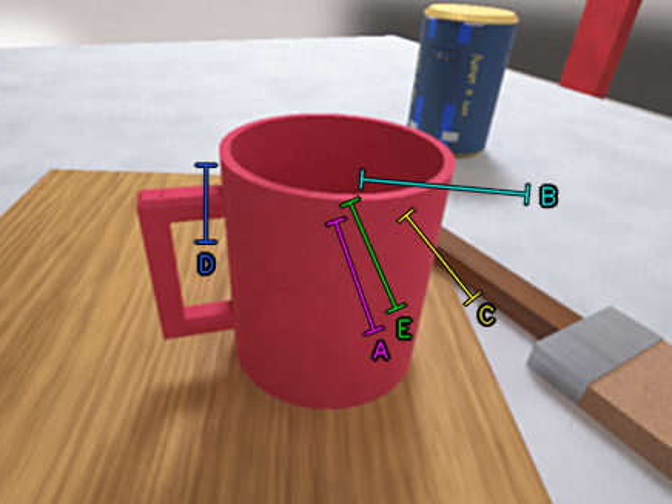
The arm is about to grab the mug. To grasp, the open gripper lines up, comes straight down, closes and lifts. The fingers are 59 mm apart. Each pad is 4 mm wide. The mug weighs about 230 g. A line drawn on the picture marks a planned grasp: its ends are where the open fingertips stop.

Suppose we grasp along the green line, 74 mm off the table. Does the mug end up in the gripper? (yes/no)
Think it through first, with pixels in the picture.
Open fingertips: [350, 202] and [395, 308]
Way in: clear.
The fingers overlap it by 16 mm from their tips.
Width at the pads: 3 mm
Once gripped, the pads press on it head-on.
Weight: about 230 g
Center of mass: [314, 272], 39 mm horizontally from the middle of where it's gripped
The pads can hold that.
Answer: yes
